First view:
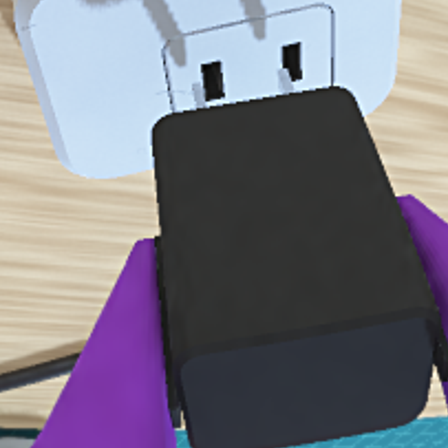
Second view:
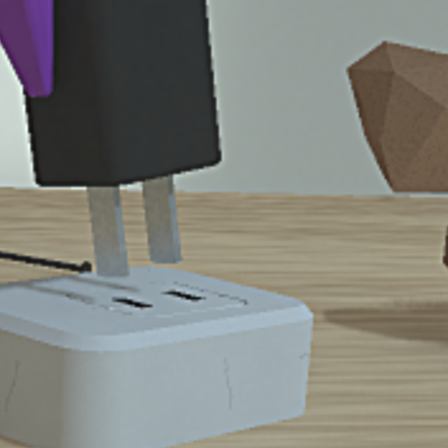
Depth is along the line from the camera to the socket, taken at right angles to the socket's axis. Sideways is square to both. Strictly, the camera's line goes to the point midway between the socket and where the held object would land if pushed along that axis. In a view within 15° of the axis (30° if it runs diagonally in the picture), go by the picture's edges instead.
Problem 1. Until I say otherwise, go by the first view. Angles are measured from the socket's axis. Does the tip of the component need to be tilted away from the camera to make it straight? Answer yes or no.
no

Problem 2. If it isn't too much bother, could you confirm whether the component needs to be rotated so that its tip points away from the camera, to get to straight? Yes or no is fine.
No

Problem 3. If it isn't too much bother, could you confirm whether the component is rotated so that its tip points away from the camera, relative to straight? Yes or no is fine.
Yes

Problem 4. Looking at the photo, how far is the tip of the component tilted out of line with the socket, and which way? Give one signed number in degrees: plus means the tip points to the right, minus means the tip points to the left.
4°

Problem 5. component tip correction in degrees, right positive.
-4

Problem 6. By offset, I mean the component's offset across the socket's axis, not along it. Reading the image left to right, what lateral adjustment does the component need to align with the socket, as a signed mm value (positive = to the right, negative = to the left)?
+2.7 mm

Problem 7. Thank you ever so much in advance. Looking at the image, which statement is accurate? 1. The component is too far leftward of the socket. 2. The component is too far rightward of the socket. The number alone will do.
1

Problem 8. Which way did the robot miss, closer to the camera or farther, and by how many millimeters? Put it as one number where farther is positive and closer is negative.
-2.2 mm

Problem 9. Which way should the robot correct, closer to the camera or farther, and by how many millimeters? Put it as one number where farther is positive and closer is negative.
+2.2 mm

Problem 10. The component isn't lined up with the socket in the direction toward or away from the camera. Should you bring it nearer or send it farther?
Farther
